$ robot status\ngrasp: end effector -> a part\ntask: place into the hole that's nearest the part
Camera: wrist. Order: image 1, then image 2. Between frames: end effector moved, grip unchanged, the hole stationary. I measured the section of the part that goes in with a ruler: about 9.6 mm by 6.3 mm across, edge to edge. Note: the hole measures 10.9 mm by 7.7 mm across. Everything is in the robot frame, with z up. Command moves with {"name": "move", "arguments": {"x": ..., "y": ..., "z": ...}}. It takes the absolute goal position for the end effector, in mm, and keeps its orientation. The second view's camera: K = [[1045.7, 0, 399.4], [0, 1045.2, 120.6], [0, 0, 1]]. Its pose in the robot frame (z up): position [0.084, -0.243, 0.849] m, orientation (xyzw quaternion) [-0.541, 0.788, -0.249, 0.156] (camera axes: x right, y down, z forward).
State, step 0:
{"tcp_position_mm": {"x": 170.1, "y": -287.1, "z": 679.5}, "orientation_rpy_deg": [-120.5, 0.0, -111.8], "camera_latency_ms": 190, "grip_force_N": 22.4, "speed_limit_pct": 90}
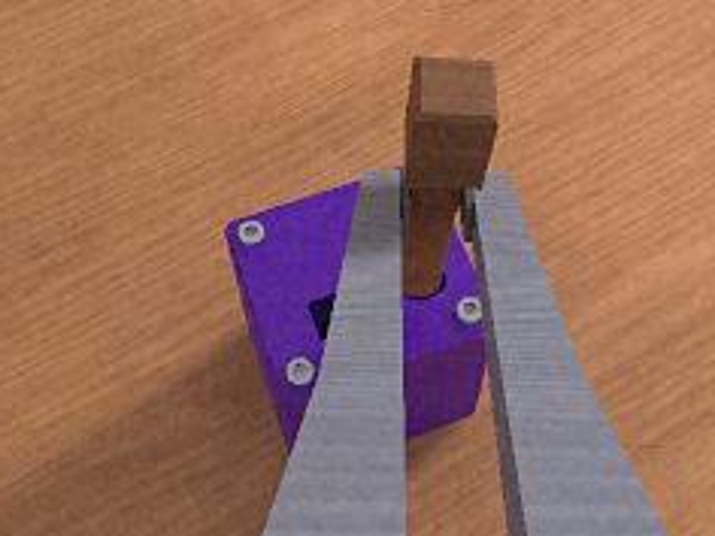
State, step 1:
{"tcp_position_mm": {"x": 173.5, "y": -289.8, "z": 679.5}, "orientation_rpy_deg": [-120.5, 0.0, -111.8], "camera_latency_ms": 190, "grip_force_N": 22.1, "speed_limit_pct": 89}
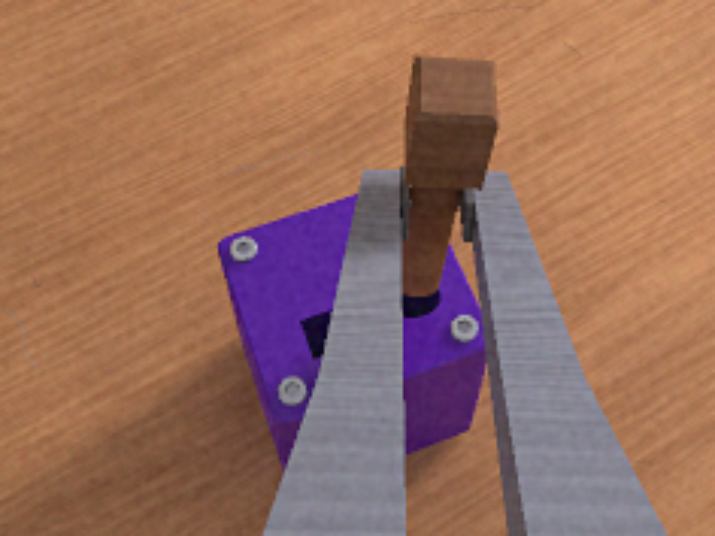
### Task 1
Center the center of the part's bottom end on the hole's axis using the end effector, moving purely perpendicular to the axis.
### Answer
{"name": "move", "arguments": {"x": 173.7, "y": -290.5, "z": 679.5}}
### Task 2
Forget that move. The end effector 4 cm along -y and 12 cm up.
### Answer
{"name": "move", "arguments": {"x": 173.5, "y": -329.8, "z": 799.5}}
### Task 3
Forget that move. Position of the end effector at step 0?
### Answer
{"x": 170.1, "y": -287.1, "z": 679.5}
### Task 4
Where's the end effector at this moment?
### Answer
{"x": 173.5, "y": -289.8, "z": 679.5}
